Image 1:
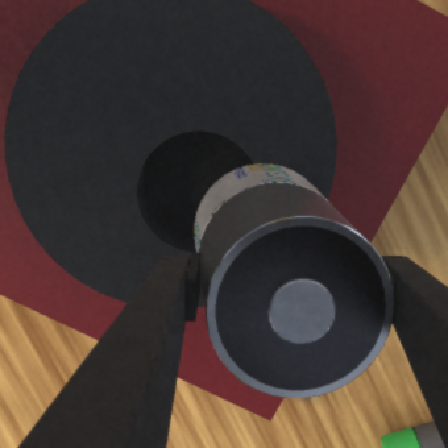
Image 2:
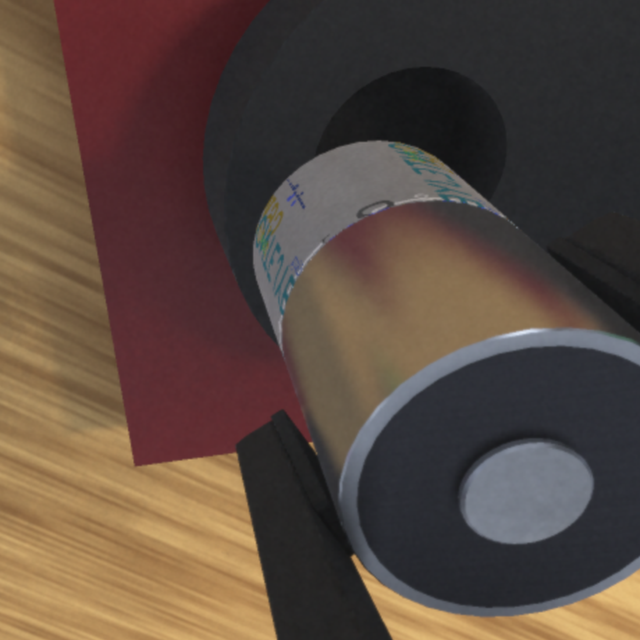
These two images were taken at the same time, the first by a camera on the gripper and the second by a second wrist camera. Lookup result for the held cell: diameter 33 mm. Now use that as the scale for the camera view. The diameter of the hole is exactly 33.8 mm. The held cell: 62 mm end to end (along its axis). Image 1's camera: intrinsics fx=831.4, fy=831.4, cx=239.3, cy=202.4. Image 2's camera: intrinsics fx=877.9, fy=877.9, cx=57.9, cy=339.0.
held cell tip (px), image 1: x=261, y=230
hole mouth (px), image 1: x=198, y=192
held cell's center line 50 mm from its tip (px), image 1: x=291, y=290
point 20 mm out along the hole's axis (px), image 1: x=198, y=207
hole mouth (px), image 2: x=408, y=164
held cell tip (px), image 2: x=361, y=246
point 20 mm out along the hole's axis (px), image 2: x=451, y=197
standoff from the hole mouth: 26 mm
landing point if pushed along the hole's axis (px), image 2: x=319, y=196
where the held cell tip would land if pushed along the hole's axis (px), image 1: x=255, y=208
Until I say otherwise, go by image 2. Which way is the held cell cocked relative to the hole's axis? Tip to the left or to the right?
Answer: right
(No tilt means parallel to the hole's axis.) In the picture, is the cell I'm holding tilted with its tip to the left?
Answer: No
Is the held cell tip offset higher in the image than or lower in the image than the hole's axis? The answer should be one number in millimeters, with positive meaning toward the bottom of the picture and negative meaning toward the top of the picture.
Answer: 6
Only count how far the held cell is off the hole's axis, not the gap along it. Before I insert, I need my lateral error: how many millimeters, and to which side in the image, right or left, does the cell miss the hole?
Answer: 15 mm, left
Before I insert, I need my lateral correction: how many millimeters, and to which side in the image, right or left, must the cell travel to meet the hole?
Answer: 15 mm, right
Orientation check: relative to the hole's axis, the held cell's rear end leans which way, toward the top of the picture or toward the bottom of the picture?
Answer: down
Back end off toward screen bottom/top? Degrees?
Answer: Toward screen bottom, 2°
